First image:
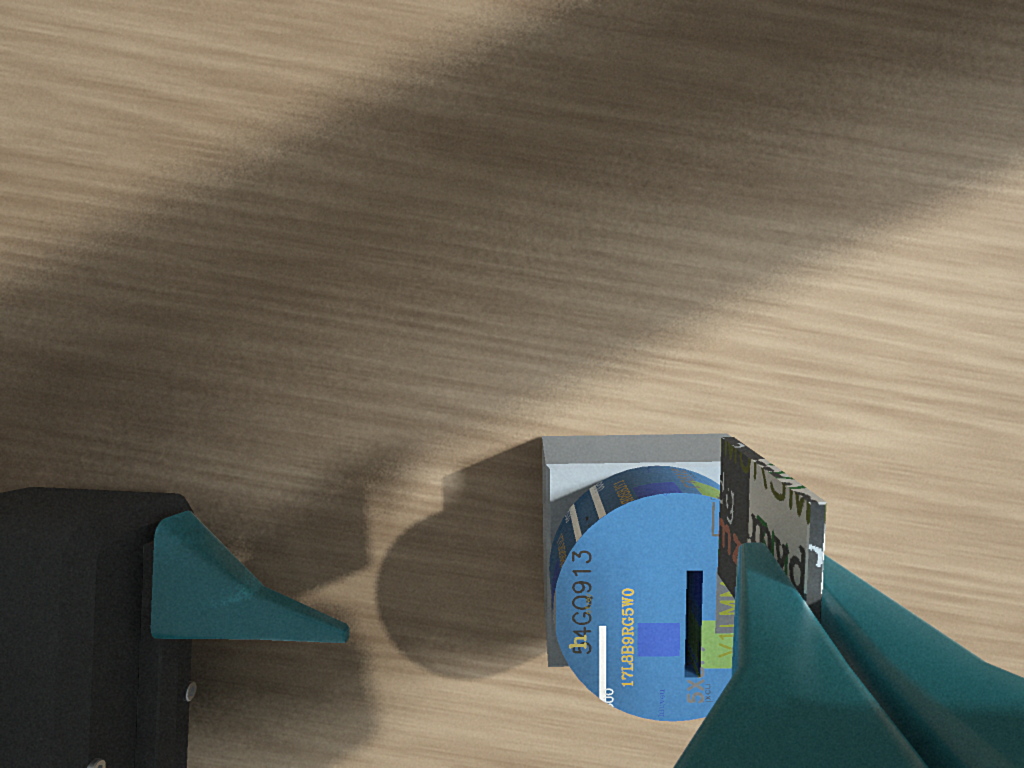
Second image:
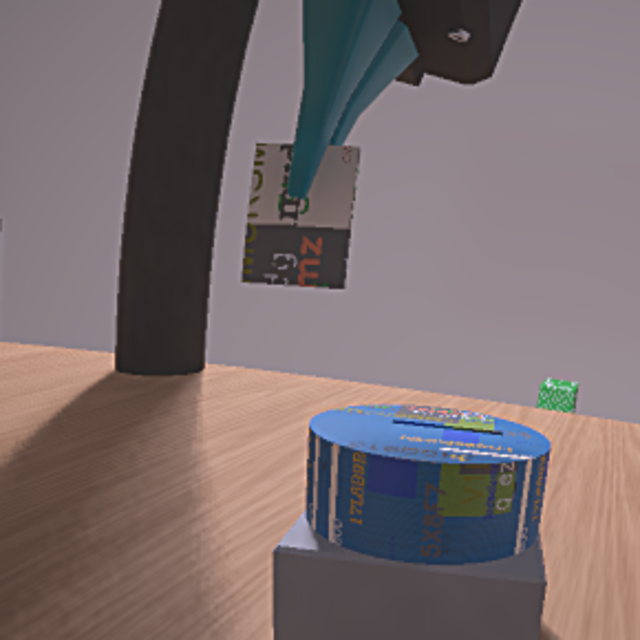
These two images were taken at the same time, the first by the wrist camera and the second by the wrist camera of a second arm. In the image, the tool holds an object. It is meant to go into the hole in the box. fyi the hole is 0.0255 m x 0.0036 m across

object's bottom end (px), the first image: [725, 506]
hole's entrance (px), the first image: [693, 624]
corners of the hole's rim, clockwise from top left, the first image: [686, 570], [703, 570], [700, 677], [684, 677]
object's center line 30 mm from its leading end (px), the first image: [805, 592]
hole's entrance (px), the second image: [447, 427]
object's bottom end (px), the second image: [292, 285]
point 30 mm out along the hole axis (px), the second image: [462, 296]
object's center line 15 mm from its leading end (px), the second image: [299, 219]
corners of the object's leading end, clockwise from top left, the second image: [241, 282], [244, 282], [344, 289], [342, 289]
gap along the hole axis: 29 mm
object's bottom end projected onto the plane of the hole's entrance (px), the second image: [283, 412]
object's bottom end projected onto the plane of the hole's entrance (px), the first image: [681, 459]
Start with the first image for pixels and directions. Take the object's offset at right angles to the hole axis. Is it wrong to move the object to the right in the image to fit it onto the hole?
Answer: No
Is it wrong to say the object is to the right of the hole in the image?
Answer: Yes
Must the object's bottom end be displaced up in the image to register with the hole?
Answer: no
